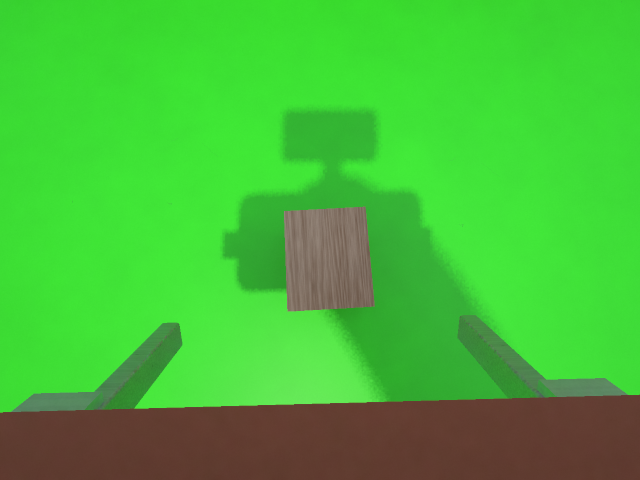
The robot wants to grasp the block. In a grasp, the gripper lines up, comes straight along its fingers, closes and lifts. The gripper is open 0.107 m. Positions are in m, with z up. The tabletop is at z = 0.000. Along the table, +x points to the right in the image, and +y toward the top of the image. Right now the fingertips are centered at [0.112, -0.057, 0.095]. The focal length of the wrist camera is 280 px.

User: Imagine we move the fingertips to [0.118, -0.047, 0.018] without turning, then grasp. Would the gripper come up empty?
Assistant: No.

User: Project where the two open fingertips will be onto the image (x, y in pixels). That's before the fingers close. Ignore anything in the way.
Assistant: [247, 302] and [408, 298]

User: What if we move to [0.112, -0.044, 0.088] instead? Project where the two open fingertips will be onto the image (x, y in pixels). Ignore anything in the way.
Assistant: [192, 300] and [447, 293]

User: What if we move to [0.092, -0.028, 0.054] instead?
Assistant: [185, 269] and [381, 264]

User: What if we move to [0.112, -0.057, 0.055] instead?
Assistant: [218, 323] and [420, 318]

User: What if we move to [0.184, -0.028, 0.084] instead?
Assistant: [359, 264] and [599, 258]
